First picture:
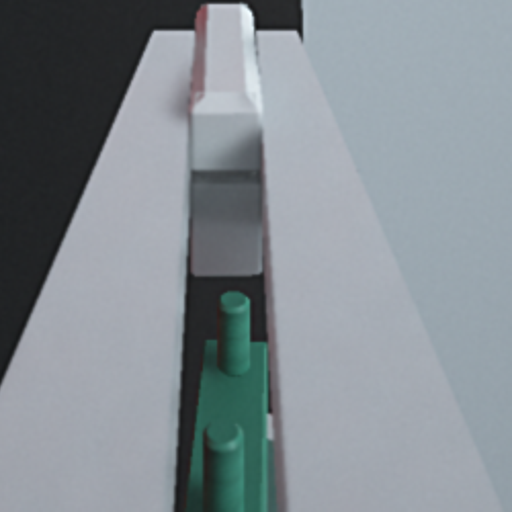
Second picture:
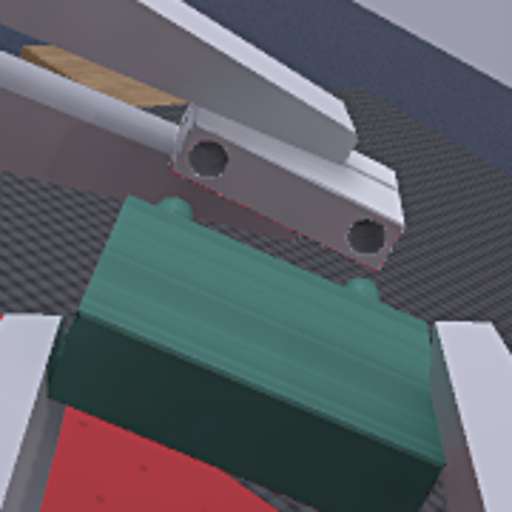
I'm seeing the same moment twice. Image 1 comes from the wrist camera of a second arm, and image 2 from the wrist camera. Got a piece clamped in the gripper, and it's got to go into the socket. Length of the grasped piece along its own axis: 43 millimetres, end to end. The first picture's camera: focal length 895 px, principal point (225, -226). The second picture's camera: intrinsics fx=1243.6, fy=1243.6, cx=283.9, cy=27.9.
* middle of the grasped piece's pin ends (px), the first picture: (228, 358)
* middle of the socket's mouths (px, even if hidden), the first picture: (225, 197)
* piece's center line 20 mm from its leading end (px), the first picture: (228, 487)
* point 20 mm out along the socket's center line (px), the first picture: (225, 322)
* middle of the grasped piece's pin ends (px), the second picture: (267, 254)
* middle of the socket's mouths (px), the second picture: (287, 199)
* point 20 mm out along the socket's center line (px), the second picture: (286, 256)
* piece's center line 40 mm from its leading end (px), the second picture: (244, 416)
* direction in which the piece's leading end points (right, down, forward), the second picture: [0.05, -0.26, 0.97]
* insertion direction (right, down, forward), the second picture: [0.01, -0.27, 0.96]
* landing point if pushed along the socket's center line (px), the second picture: (270, 187)
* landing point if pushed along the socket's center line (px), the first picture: (228, 209)
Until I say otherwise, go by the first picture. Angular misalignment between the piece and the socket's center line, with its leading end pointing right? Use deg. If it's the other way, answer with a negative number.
0
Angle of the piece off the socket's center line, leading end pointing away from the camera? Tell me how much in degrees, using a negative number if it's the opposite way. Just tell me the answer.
2
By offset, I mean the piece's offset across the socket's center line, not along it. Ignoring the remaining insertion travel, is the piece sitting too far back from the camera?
No.
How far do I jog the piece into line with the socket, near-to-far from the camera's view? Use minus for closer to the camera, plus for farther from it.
+3.3 mm
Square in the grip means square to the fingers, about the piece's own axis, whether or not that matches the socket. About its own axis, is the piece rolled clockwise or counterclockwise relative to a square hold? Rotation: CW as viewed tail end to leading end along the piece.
clockwise
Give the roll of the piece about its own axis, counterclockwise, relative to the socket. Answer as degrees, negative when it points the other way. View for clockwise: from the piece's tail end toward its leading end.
4
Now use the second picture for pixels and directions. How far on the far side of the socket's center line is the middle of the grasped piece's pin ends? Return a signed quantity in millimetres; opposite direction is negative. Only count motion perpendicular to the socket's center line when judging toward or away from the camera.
-1.9
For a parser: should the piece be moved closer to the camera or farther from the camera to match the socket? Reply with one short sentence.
It should be moved farther from the camera.
